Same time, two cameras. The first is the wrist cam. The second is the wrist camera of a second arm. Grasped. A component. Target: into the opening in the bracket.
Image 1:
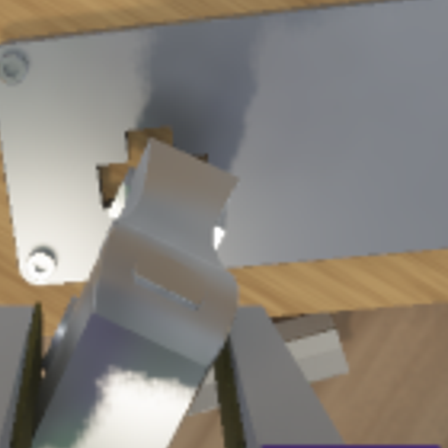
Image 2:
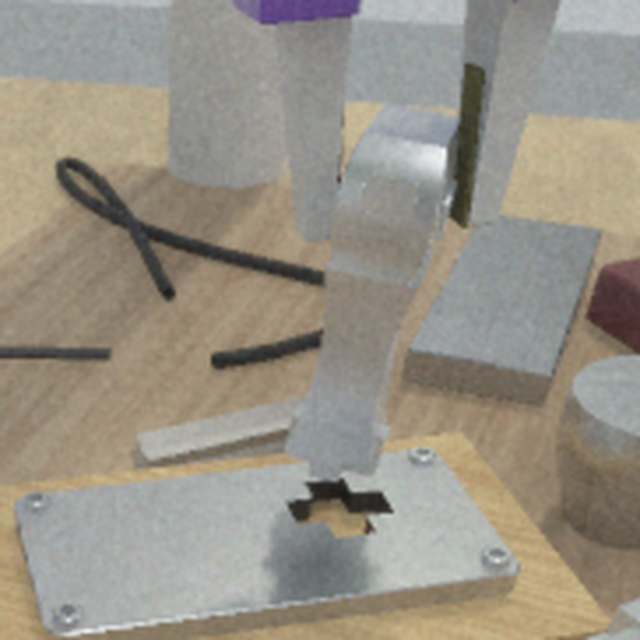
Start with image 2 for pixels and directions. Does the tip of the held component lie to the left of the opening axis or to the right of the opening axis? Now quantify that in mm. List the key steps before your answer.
Tip at x=331, y=460, opening at x=339, y=506
Gap along the axis ≈ 12.5 mm
Pushed straight in, it lands at x=324, y=508
Its miss has a component of 14.9 px left
Scale that way ≈ 4.21 px/mm
Offset = 14.9 / 4.21 = 3.5 mm
Answer: 3.5 mm left
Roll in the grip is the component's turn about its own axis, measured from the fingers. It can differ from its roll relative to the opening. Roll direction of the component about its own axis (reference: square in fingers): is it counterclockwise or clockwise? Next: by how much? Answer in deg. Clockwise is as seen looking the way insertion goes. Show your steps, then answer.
Across its tip, its midline runs from x=288, y=449 to x=373, y=471
Square in the fingers, that would run from x=288, y=457 to x=373, y=463
So it's rolled about 23° clockwise
Answer: 23° clockwise
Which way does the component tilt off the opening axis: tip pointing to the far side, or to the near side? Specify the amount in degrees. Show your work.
If it were straight, the component would be seen about 61° from end-on
It's seen about 65° from end-on
Its back end leans 65 - 61 = 4° to the far side, so its tip points to the near side
Answer: 4° to the near side
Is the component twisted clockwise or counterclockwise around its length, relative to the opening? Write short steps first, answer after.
Across its tip, its midline runs from x=288, y=449 to x=373, y=471
Matched to the opening, that would run from x=289, y=460 to x=371, y=460
So it's rolled about 30° clockwise
Answer: clockwise
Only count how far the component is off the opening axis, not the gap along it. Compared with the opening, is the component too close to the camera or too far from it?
Too close
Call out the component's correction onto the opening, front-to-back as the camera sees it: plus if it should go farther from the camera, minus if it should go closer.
+1.3 mm
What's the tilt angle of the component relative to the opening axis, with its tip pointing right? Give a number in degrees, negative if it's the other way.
-6
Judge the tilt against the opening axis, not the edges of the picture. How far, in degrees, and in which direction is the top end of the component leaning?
6° to the right
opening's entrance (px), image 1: x=154, y=181
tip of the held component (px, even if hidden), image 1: x=171, y=202
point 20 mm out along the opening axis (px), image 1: x=152, y=217
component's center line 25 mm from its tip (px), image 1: x=154, y=262
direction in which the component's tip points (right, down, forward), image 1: [0.17, -0.21, 0.96]
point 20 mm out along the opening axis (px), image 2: x=351, y=428
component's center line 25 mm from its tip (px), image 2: x=358, y=350
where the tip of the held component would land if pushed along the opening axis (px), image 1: x=171, y=181
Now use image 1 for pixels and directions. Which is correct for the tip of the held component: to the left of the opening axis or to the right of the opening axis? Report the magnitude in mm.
3.8 mm right
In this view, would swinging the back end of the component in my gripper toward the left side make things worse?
Yes
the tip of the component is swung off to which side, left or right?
right
